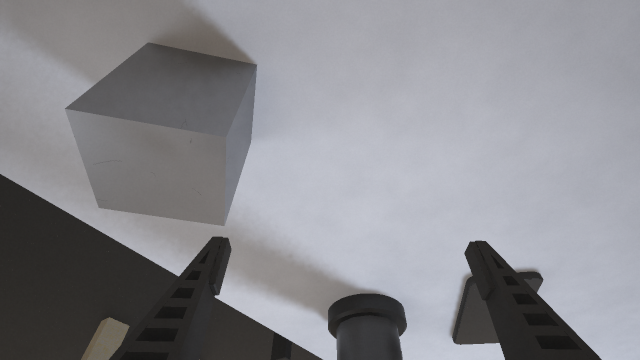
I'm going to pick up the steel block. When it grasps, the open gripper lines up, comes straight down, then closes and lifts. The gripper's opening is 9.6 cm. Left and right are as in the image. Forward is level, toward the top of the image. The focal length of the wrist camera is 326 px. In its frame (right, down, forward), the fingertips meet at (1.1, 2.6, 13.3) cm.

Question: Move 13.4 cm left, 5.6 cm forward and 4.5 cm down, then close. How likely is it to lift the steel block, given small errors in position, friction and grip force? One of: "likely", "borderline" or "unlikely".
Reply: unlikely

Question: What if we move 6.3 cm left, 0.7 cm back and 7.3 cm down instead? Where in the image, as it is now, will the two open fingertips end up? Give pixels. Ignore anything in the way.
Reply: (154, 151) and (315, 153)

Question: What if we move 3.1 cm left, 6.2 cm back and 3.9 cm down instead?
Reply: (213, 255) and (366, 257)

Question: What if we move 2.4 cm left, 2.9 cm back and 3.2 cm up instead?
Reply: (164, 353) and (409, 358)

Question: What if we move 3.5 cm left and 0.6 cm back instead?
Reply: (151, 251) and (379, 254)
